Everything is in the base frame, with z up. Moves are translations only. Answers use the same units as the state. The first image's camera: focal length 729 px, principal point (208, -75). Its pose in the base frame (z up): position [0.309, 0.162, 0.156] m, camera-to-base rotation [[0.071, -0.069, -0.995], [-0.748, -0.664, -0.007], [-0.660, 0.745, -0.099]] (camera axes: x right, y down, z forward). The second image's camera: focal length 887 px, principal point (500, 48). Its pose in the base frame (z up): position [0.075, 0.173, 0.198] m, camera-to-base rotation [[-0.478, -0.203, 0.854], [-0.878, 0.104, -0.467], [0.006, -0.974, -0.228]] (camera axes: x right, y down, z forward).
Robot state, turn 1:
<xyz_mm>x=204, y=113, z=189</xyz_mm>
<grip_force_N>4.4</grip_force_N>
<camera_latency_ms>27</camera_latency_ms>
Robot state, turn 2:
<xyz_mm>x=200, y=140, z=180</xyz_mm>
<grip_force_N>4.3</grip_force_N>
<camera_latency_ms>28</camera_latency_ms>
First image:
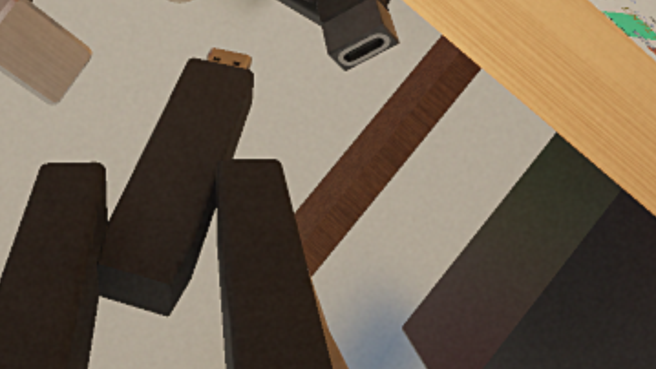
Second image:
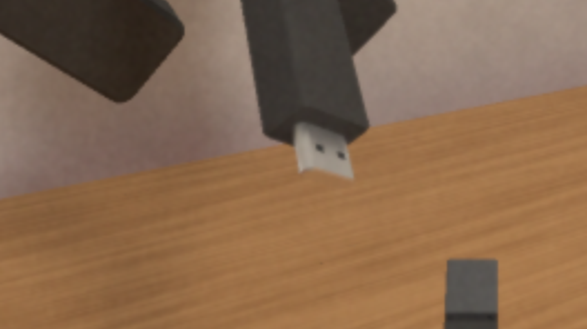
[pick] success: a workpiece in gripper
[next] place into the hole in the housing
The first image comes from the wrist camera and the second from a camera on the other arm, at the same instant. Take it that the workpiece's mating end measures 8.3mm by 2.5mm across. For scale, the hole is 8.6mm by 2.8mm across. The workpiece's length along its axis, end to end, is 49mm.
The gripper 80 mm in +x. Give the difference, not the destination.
x=80, y=0, z=0

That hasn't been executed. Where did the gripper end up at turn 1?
x=204, y=113, z=189
